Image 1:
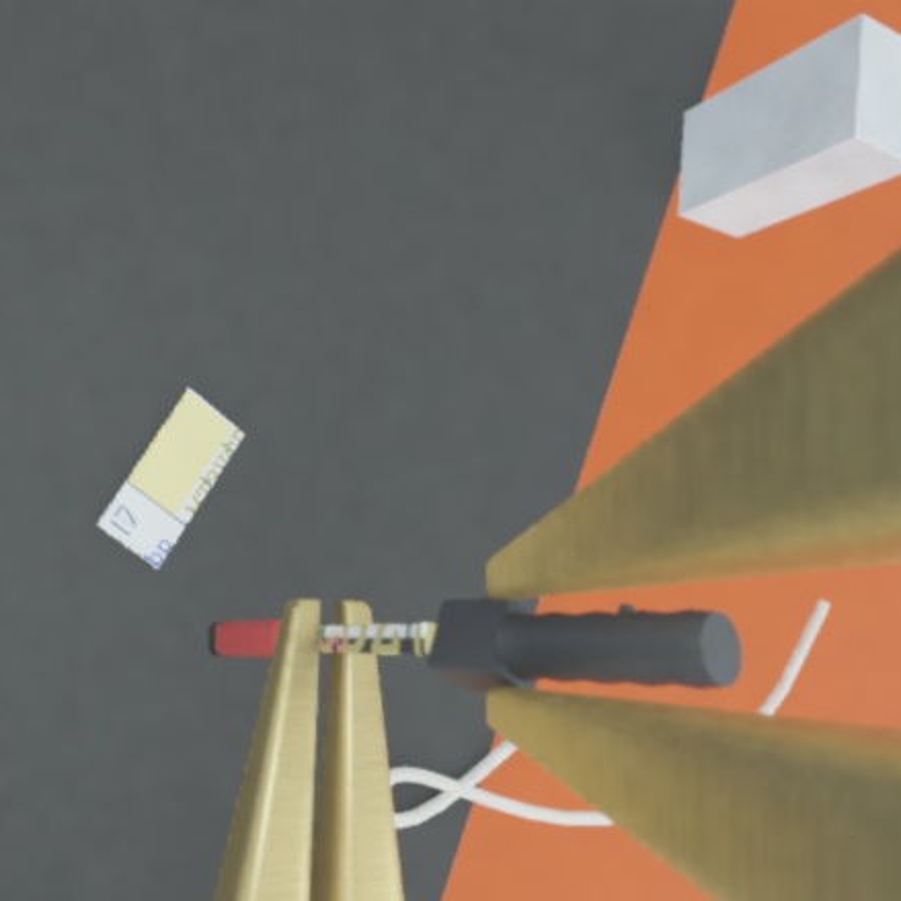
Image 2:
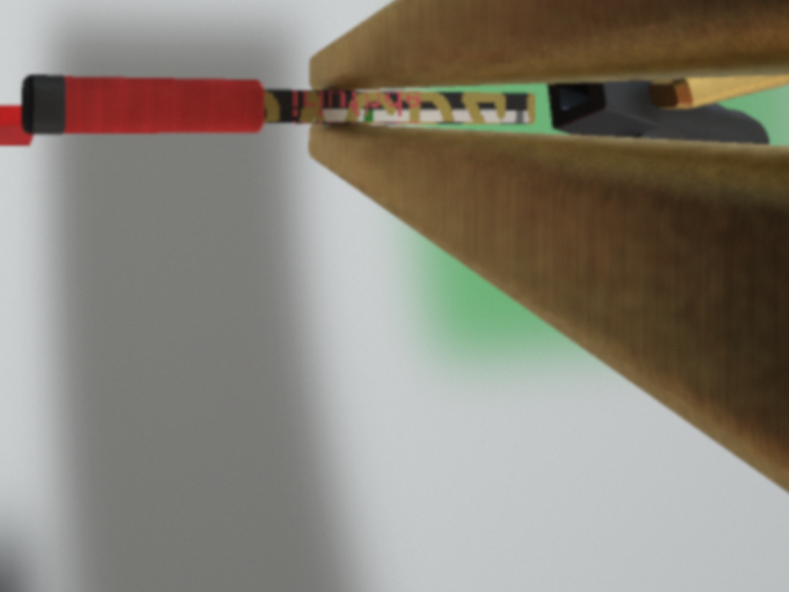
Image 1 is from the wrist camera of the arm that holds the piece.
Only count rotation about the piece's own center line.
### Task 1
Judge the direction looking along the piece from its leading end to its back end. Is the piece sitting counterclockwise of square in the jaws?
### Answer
yes
